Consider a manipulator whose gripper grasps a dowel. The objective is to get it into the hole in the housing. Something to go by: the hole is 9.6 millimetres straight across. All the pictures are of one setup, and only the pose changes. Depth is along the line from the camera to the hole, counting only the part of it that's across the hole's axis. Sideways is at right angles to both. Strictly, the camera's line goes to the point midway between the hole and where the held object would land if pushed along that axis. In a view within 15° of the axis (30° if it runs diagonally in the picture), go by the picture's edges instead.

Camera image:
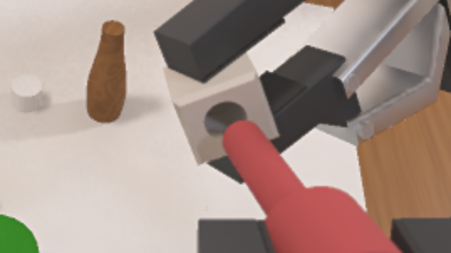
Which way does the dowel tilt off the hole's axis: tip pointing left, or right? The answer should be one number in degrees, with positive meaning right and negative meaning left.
-7.8
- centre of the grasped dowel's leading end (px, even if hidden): x=240, y=137

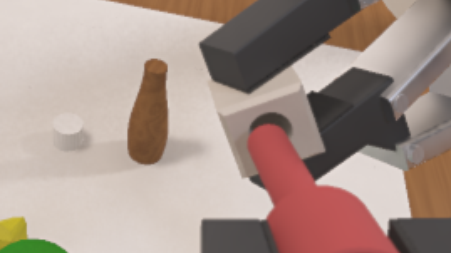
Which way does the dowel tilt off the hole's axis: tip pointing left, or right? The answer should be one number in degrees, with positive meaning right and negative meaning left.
-2.7
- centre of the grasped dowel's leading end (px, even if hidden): x=266, y=141
